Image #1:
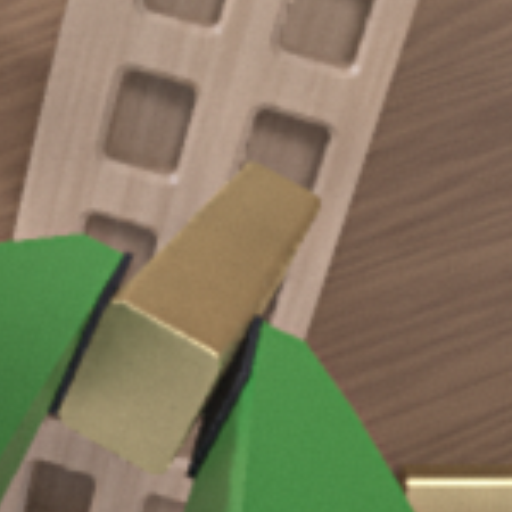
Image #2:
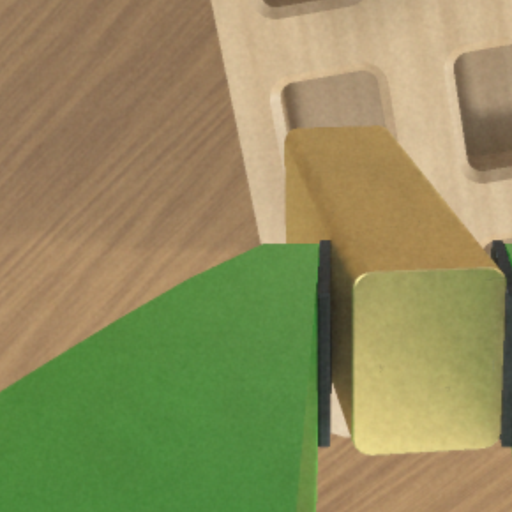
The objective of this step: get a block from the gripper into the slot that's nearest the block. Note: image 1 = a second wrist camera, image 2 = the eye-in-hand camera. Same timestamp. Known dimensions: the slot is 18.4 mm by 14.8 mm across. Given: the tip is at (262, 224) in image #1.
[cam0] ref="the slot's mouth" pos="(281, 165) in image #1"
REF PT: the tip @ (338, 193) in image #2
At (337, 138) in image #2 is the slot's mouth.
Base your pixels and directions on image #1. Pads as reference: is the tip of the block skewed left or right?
Right
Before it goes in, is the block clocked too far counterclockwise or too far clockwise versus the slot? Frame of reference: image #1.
clockwise
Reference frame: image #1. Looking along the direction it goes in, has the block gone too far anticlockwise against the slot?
No
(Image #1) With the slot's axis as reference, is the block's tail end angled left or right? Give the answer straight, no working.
Left
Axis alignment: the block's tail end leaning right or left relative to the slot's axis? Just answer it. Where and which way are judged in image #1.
Left
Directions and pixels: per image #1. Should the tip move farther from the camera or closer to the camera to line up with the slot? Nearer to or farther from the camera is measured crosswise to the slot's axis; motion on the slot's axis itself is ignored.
Closer
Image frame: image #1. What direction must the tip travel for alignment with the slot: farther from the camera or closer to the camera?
Closer
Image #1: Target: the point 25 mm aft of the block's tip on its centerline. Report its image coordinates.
(222, 277)
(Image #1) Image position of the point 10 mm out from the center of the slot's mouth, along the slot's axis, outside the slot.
(277, 180)
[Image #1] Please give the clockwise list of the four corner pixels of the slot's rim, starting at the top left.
(257, 107), (333, 131), (304, 221), (230, 198)
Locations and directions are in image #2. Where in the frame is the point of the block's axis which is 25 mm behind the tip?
(367, 248)
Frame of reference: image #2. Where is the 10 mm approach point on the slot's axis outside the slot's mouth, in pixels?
(336, 155)
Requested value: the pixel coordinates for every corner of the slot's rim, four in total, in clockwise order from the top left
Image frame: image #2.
(277, 87), (375, 70), (396, 188), (299, 204)
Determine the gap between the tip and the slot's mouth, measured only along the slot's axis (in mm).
32
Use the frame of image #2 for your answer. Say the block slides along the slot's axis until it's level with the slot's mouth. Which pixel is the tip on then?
(339, 132)
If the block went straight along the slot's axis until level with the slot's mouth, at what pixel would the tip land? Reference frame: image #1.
(277, 168)
